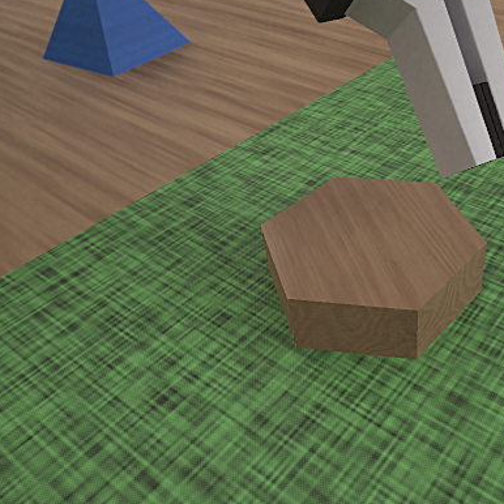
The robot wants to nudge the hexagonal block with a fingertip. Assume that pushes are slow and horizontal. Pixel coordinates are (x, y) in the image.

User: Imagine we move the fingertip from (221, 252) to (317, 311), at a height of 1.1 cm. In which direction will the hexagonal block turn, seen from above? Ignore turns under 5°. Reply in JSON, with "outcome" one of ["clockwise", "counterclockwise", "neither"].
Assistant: {"outcome": "counterclockwise"}
